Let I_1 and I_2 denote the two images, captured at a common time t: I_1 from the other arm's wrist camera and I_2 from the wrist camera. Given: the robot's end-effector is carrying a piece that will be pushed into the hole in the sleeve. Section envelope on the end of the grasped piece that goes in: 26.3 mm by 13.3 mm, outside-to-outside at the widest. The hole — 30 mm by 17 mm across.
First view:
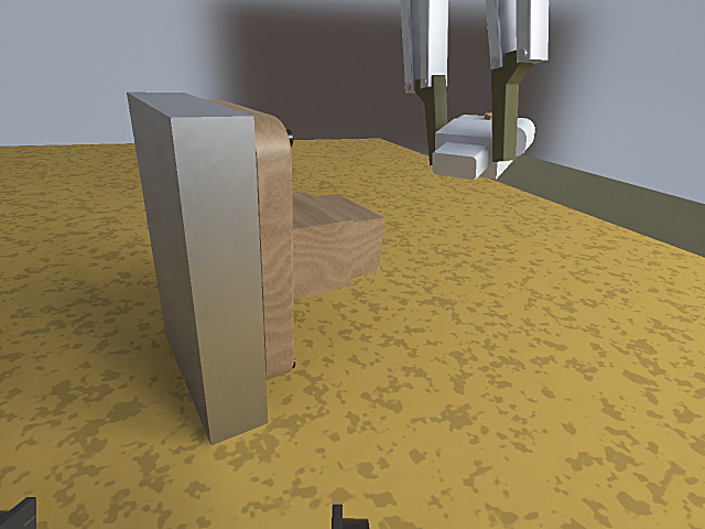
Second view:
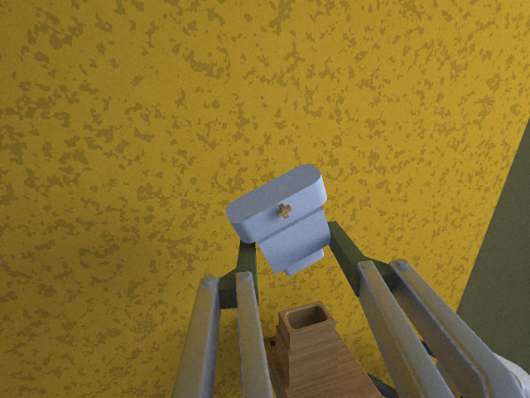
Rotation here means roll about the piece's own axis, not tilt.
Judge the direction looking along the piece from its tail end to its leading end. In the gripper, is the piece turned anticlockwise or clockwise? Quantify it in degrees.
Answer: Anticlockwise, 16°
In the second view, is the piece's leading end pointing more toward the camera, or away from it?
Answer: Away
